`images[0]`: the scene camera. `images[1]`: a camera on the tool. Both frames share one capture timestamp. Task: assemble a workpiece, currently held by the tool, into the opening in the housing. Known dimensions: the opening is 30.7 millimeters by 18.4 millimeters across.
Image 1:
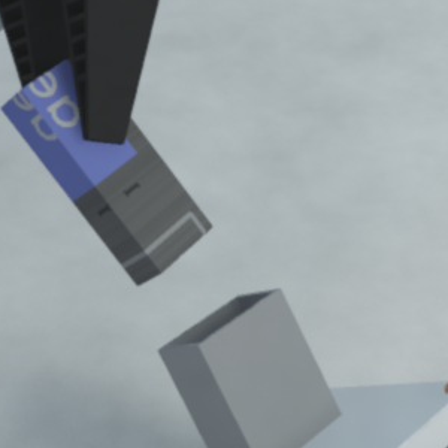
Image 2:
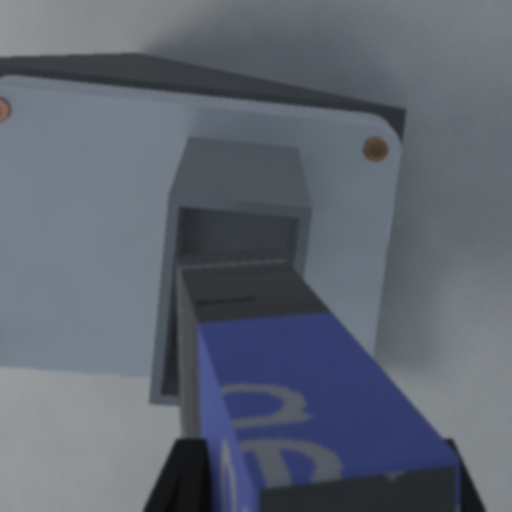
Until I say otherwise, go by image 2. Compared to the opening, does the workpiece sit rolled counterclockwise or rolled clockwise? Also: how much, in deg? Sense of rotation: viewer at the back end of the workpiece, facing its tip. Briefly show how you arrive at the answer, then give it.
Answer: Across its tip, its midline runs from [177, 352] to [277, 343]
Matched to the opening, that would run from [177, 346] to [277, 349]
So it's rolled about 7° counterclockwise
So: Counterclockwise, 7 degrees
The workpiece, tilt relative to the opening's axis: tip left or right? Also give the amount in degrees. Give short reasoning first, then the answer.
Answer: Tip at [228, 348]
30 mm back along its center line: [268, 444]
If it were straight, that would be at [220, 481]
The difference has a component of 45.5 px right
At about 10.35 px/mm, that's 45.5 / 10.35 = 4.4 mm
Its back end leans asin(4.4 / 30) = 8° that way, so its tip points left
So: Left, 8 degrees
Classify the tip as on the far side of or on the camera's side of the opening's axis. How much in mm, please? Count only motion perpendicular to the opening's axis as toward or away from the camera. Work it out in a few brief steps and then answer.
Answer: Image 2: tip at [228, 348], opening at [229, 307]
Image 1: tip at [176, 256], opening at [219, 319]
Let g be the gap along the axis, d the offset away from image 2's camera, and s the offset to the right in image 2
s ≈ 0.2 mm
In image 2 it looks 5.1 mm out along the axis: 0.38 g + 0.93 d = 5.1
In image 1 it looks 21.7 mm out along the axis: 0.98 g + 0.12 d + 0.18 s = 21.7
Solving: g = 22.6 mm, d = -3.7 mm
So: Camera's side, 3.7 mm
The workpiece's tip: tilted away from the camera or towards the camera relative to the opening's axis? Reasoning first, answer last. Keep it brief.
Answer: If it were straight, the workpiece would be seen about 25° from end-on
It's seen about 19° from end-on
Its back end leans 25 - 19 = 6° towards the camera, so its tip points away from the camera
So: Away
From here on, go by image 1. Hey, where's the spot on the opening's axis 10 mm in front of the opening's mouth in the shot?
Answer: [204, 289]
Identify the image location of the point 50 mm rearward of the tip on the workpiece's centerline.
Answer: [69, 117]
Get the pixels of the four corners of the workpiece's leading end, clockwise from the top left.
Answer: [137, 287], [189, 241], [213, 227], [161, 273]
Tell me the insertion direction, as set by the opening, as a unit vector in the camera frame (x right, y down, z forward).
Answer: [0.43, 0.89, 0.18]
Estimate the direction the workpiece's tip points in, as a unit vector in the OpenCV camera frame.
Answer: [0.59, 0.79, 0.14]
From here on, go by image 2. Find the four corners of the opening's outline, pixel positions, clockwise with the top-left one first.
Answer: [179, 206], [300, 217], [277, 404], [160, 395]
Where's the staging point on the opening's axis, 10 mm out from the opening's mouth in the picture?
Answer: [227, 334]
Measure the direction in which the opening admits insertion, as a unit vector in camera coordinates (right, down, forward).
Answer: [-0.07, -0.18, 0.98]
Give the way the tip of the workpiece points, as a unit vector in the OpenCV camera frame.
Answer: [-0.22, -0.06, 0.97]
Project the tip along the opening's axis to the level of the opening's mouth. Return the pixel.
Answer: [232, 285]
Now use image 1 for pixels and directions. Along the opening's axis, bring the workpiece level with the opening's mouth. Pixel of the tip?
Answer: [210, 325]
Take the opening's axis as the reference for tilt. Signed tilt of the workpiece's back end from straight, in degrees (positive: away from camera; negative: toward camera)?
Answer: +3°
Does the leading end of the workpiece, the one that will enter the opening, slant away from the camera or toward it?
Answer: toward
